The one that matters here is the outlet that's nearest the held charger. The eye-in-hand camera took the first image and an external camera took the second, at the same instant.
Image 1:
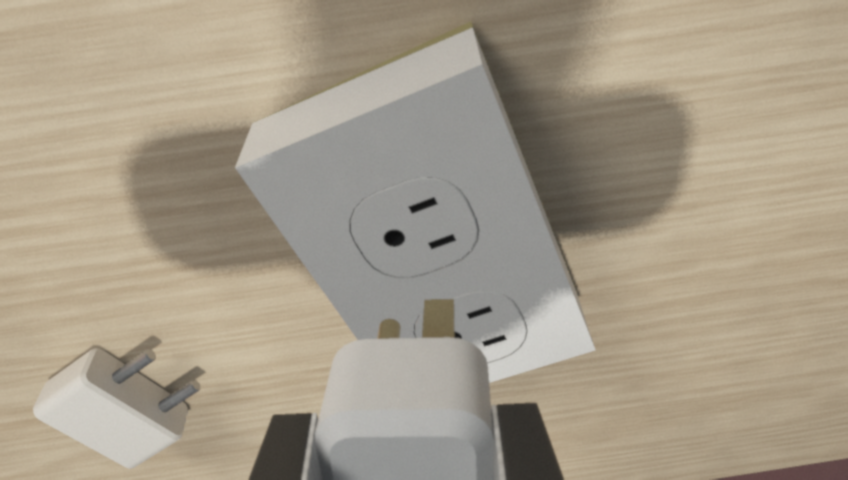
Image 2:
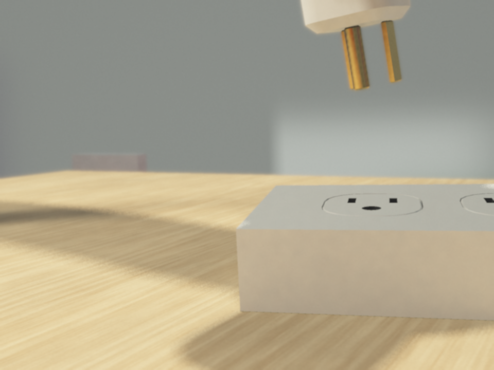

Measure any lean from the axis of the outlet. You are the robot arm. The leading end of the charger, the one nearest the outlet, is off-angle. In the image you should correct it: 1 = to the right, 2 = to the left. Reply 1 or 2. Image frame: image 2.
2
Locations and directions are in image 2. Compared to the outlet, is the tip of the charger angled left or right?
Right.
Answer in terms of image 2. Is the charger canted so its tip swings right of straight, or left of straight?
Right
